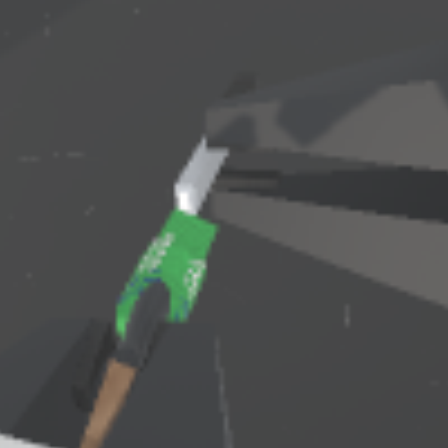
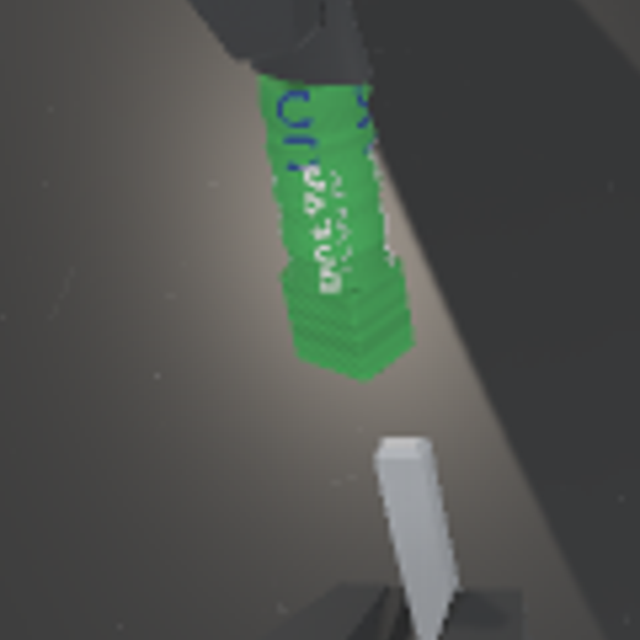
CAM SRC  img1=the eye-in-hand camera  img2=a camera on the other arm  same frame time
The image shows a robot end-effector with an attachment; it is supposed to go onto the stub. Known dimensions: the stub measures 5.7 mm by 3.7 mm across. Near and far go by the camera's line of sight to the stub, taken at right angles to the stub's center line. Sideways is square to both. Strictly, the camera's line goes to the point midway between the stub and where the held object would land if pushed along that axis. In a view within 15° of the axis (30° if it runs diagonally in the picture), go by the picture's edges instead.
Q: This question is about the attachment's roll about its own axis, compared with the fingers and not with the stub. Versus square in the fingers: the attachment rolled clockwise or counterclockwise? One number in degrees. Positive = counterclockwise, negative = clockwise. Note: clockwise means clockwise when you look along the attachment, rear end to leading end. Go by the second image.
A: -25
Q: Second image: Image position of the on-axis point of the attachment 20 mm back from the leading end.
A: [325, 175]
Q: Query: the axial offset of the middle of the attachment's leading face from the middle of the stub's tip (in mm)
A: 14
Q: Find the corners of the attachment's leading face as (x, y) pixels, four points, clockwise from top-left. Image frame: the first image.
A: [174, 206], [218, 226], [198, 274], [155, 255]
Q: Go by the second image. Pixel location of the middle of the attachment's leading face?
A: [356, 352]
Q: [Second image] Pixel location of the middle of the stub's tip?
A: [400, 442]
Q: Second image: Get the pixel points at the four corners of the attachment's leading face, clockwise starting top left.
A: [295, 359], [346, 322], [417, 345], [366, 385]
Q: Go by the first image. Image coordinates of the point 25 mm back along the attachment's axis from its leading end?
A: [154, 305]
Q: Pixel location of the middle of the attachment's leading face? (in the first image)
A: [186, 241]
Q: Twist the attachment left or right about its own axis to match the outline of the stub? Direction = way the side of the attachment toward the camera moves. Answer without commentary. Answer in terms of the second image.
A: Right
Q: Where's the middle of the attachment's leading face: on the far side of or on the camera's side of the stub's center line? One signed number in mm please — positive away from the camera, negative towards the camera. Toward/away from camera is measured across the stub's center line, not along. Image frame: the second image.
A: -2
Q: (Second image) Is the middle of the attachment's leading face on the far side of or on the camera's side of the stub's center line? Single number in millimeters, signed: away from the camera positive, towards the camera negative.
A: -2
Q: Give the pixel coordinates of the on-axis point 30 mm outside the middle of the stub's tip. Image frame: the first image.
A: [147, 270]
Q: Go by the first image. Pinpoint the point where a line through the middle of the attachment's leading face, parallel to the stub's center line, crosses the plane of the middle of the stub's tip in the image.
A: [201, 211]
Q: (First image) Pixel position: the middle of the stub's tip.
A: [184, 202]
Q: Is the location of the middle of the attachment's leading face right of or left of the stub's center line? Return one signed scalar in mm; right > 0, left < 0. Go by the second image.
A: -3
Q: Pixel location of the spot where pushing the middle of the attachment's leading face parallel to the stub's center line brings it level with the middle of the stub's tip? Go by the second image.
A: [378, 458]
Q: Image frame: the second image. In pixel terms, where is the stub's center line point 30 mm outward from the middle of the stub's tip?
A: [357, 196]
